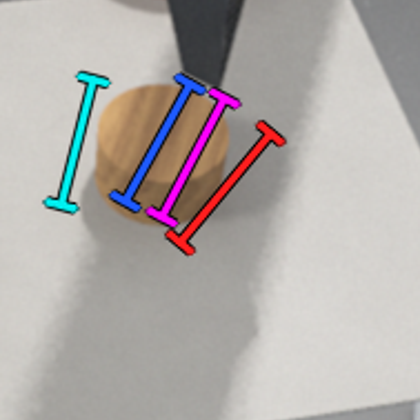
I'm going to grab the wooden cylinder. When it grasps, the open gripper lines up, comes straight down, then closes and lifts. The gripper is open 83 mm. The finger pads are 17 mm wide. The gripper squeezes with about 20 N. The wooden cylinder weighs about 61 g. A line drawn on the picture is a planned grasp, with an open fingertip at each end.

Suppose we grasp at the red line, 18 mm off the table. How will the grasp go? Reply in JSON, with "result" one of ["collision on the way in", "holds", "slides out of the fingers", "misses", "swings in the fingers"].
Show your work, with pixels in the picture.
Open fingertips: (180, 242) and (270, 133)
Way in: clear.
The fingers overlap it by 14 mm from their tips.
They meet a corner or a slope.
That's too steep for friction to hold.
Answer: {"result": "slides out of the fingers"}
